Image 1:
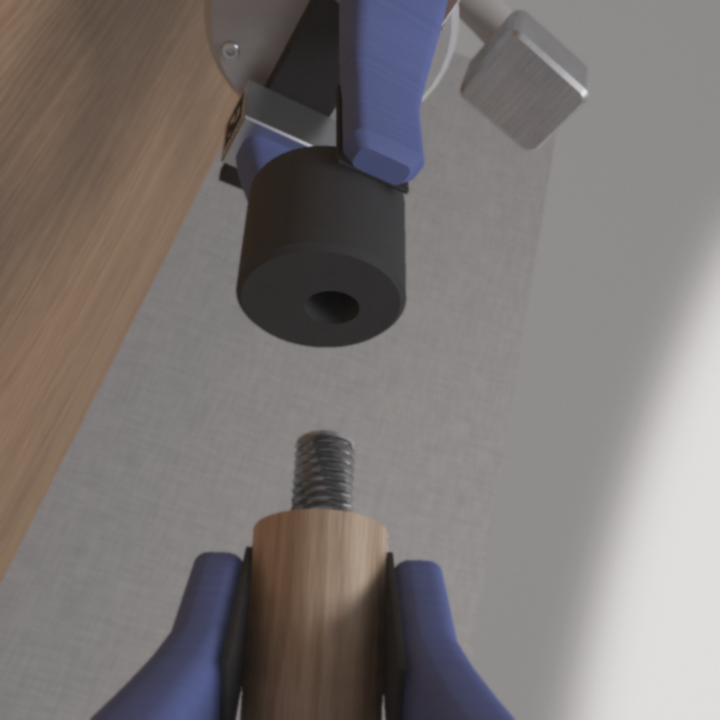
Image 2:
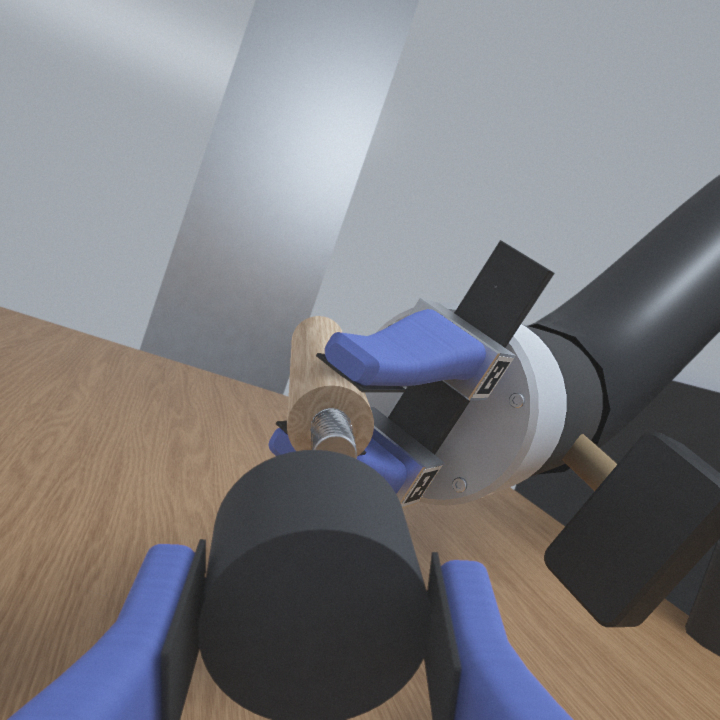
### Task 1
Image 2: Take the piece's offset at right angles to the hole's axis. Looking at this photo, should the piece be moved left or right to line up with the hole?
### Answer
It should be moved left.
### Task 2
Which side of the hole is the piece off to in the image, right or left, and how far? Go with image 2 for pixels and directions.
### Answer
Right, 6.0 mm
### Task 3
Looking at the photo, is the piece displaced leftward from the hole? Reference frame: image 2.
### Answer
No
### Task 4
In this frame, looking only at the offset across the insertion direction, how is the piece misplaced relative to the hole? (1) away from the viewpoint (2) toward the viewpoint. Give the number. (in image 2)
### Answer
1
